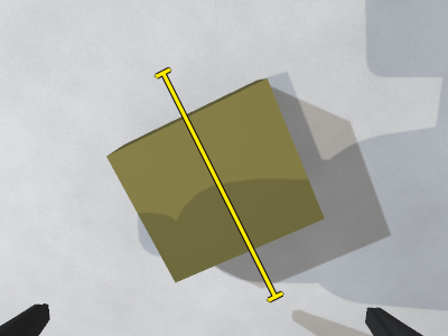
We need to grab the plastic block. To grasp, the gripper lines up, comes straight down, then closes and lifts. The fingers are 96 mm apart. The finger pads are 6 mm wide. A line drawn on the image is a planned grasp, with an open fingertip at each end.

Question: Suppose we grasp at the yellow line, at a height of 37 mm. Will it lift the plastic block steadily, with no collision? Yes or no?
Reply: No
